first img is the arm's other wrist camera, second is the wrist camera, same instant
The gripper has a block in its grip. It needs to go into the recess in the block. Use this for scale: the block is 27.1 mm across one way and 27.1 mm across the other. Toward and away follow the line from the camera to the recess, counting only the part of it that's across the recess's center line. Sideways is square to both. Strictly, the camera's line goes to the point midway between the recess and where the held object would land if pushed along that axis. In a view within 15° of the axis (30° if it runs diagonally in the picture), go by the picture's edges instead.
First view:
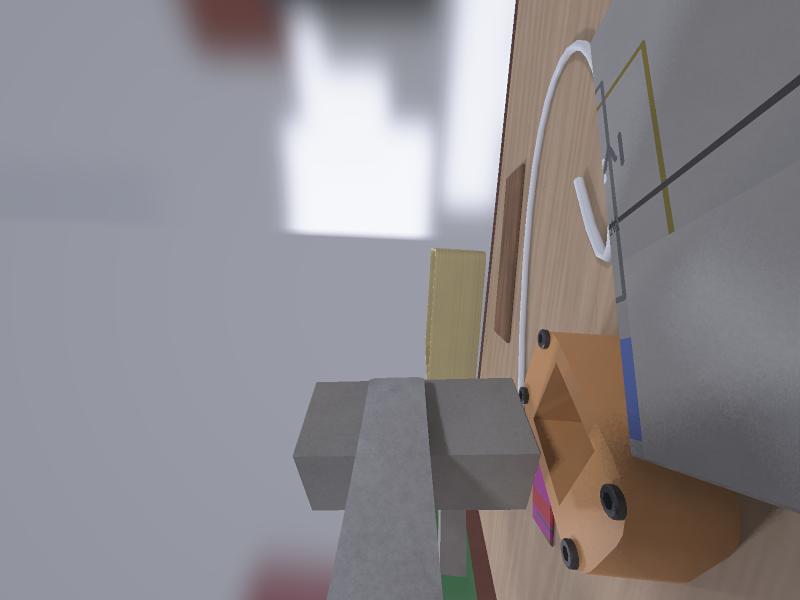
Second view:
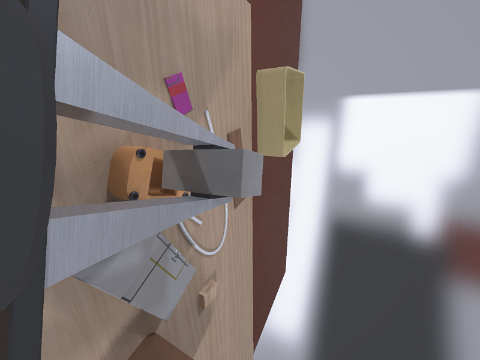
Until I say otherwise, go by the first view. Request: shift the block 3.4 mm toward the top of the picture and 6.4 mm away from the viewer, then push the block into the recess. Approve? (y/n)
No. That move goes the wrong way. Swing the block's rear end 5° toward the top of the picture, pivoting on its leading end. Turn it 4° clockwise, as seen from its rear end. Shift the block 3.4 mm toward the top of the picture and 6.4 mm toward the viewer. Then guide it straight in.
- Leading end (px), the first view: [519, 440]
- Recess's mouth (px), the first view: [557, 431]
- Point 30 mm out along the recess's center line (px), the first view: [456, 423]
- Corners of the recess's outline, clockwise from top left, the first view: [556, 362], [594, 451], [559, 506], [533, 418]
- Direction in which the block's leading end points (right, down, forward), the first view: [1.00, -0.04, -0.05]
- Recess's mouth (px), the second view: [166, 177]
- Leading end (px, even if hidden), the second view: [176, 170]
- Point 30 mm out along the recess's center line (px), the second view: [195, 183]
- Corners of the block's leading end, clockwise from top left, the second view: [163, 150], [190, 155], [188, 186], [161, 187]
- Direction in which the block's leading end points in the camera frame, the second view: [-0.86, -0.05, 0.51]
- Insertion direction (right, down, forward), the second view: [-0.88, -0.13, 0.46]
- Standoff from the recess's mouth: 9.4 mm
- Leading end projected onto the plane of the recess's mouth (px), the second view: [168, 168]
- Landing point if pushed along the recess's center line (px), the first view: [550, 443]
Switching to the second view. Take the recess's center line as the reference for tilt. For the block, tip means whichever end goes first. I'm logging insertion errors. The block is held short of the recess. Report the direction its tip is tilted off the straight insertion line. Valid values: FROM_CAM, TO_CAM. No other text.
FROM_CAM
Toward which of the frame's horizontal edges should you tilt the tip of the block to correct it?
Toward the top edge
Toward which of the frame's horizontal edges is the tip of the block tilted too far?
Toward the bottom edge
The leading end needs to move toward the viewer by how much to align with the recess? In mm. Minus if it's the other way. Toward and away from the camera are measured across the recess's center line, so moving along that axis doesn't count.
0.5
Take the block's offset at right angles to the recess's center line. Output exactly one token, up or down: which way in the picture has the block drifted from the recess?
up
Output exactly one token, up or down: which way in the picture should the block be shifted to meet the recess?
down
